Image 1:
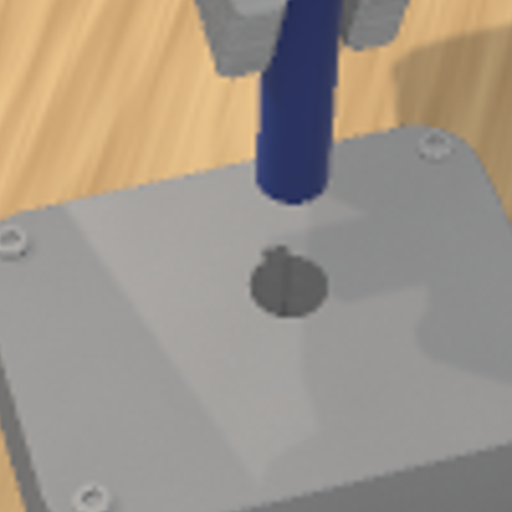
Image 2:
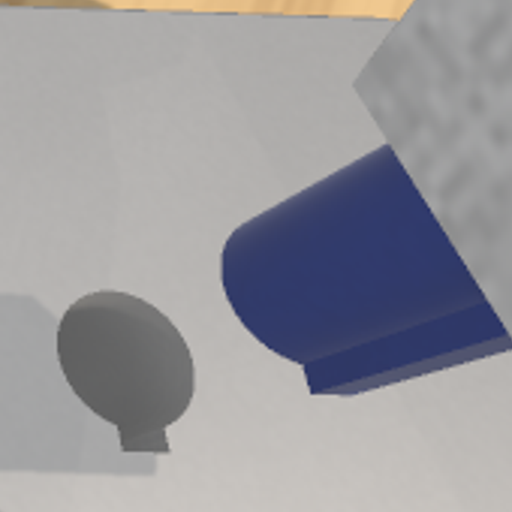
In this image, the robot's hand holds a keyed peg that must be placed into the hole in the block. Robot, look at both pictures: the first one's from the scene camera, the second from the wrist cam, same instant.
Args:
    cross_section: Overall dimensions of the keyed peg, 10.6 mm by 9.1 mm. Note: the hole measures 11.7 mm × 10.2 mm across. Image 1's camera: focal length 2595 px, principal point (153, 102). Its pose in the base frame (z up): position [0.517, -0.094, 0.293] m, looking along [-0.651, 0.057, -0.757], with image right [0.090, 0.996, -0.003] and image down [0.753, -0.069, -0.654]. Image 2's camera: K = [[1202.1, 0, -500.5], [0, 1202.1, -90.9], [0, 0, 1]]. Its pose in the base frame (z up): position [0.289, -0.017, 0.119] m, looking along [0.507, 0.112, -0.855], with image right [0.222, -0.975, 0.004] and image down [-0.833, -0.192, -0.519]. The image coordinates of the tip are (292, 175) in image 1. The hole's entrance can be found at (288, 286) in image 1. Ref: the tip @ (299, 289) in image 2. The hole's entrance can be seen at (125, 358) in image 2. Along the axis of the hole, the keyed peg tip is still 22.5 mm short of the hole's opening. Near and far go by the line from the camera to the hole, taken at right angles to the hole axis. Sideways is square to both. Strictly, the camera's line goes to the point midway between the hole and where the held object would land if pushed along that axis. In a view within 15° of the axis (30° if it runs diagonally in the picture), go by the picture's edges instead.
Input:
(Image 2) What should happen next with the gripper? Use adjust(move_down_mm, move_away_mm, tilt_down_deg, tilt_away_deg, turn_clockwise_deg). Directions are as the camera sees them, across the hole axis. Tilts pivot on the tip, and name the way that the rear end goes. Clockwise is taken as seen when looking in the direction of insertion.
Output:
adjust(-0.4, -0.2, 0, 0, 0)
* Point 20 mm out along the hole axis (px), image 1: (294, 189)
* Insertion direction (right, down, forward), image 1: [0.00, 0.65, 0.76]
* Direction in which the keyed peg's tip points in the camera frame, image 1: [0.00, 0.65, 0.76]
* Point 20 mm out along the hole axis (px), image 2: (269, 294)
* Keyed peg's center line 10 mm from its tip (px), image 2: (405, 242)
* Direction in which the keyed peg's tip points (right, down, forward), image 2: [0.00, 0.52, 0.85]
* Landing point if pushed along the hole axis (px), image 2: (130, 362)
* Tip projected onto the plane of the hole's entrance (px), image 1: (285, 285)
